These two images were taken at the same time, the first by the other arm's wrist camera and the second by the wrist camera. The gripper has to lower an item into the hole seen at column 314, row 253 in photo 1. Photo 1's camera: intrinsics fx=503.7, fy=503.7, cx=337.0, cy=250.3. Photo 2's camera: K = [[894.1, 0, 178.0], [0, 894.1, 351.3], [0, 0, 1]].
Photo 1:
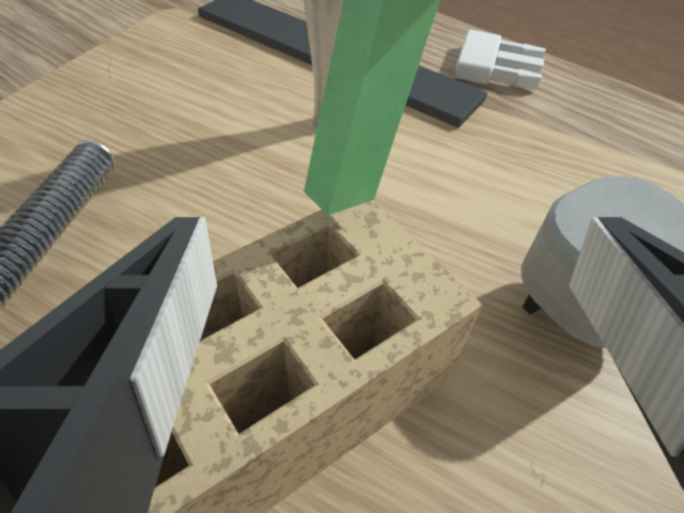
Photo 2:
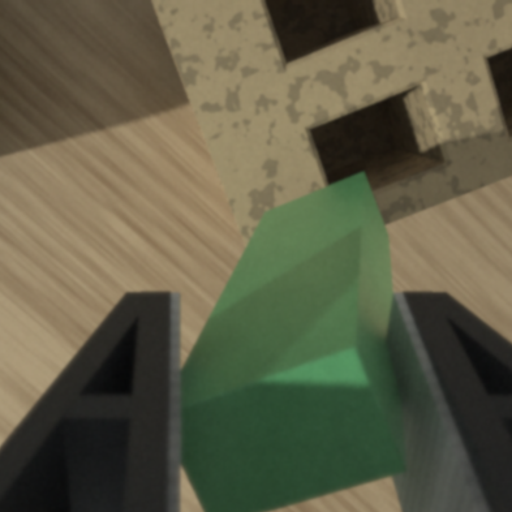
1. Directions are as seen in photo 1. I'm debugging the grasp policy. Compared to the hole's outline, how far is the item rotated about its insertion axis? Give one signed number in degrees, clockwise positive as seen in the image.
-2°
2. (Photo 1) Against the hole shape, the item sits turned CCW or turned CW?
CCW
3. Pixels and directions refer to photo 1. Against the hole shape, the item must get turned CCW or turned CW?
CW
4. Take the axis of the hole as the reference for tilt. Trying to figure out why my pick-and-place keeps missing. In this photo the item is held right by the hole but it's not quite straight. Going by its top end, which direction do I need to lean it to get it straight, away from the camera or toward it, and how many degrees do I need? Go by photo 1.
Toward the camera, 7°
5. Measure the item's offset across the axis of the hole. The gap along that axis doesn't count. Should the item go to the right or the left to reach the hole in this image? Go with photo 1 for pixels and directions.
The left
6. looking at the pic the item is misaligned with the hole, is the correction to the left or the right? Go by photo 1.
to the left
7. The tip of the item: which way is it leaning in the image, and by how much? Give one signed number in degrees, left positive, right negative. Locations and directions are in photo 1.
10°
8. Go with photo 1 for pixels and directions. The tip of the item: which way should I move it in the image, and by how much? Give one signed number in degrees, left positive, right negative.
-10°
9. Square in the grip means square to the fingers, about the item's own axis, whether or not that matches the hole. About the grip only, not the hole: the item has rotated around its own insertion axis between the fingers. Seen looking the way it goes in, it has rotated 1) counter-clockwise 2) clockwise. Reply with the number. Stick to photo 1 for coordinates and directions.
1
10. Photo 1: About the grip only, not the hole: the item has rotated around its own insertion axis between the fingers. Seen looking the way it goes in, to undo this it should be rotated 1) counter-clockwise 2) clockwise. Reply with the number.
2
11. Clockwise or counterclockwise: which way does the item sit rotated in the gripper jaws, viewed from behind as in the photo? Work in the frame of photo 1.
Counterclockwise
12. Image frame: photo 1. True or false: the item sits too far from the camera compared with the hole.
True
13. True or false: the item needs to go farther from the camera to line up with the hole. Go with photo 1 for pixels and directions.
False
